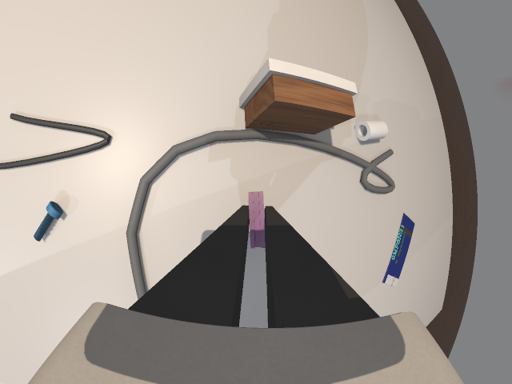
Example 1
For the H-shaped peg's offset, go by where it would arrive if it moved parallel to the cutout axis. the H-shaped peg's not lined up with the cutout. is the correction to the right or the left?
to the right
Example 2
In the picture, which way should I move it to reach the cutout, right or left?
right
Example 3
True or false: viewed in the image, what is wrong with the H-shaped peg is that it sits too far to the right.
False
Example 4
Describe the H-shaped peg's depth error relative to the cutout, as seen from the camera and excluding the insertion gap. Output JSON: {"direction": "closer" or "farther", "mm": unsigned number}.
{"direction": "closer", "mm": 4.0}
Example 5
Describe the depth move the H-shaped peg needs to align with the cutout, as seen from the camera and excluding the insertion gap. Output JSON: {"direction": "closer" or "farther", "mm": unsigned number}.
{"direction": "farther", "mm": 4.0}
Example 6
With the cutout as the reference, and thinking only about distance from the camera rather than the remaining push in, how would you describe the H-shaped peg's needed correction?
Further from the camera
